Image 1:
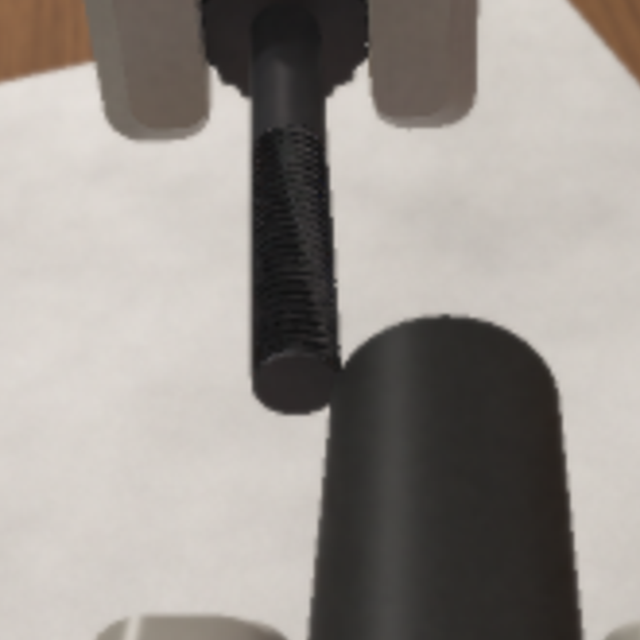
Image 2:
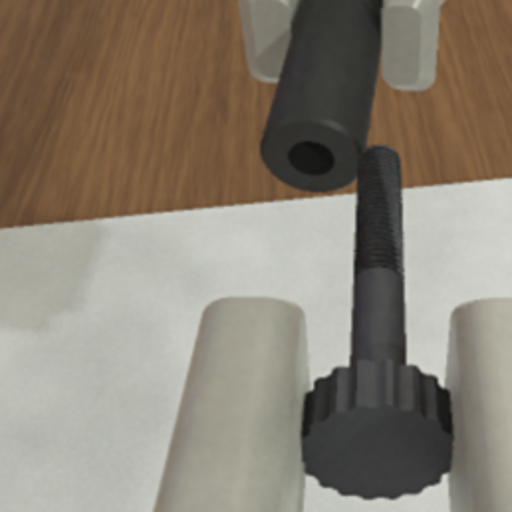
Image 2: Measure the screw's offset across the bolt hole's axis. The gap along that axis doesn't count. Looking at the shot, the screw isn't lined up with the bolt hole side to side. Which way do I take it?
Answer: Left
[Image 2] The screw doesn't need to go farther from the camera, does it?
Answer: Yes, it does.
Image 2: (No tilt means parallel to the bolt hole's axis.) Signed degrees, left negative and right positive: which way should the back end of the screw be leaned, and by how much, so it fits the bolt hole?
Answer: -4°
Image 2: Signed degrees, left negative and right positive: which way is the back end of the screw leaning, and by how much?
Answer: +4°
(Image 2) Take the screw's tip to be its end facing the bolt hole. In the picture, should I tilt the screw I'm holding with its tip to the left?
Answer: No
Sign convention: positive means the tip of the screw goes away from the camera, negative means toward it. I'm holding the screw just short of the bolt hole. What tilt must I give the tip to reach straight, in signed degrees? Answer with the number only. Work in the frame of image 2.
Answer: -9
